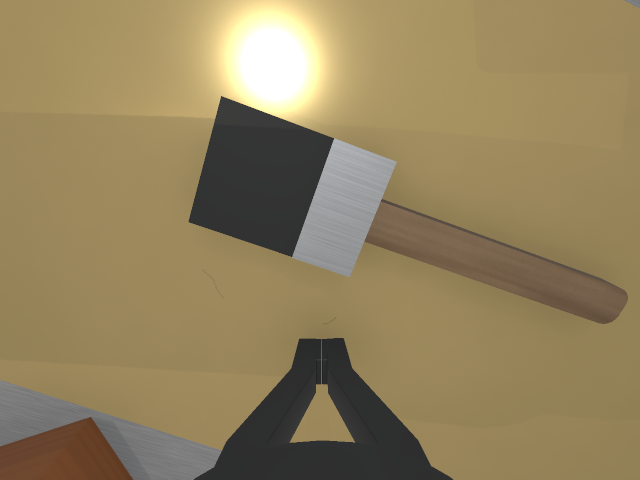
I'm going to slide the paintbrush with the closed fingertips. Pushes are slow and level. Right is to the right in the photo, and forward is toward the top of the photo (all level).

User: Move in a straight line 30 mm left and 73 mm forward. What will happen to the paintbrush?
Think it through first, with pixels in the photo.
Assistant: The push goes from (321, 350) to (250, 196).
In the photo, it goes mostly up.
The center of mass is at (374, 220).
The push's line passes left of the center of mass.
Pushing up, left of the center of mass, turns it clockwise.
Answer: It slides, and turns clockwise by about 15° (seen from above).

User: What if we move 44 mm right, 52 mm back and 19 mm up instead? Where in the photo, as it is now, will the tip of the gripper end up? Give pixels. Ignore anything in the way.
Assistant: (416, 471)

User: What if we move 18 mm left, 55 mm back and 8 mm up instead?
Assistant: (285, 456)
